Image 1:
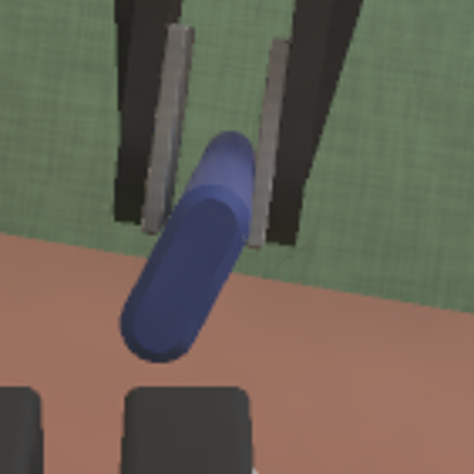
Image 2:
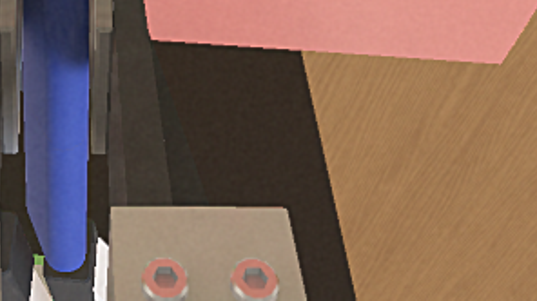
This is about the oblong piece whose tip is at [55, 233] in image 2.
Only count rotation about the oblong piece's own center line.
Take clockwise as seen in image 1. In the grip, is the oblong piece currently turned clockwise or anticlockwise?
clockwise
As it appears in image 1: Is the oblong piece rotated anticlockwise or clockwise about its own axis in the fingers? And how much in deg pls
20 degrees clockwise
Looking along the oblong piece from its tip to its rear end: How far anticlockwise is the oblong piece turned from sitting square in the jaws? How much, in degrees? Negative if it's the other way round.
-20
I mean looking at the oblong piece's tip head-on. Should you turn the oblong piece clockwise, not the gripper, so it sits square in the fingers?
no
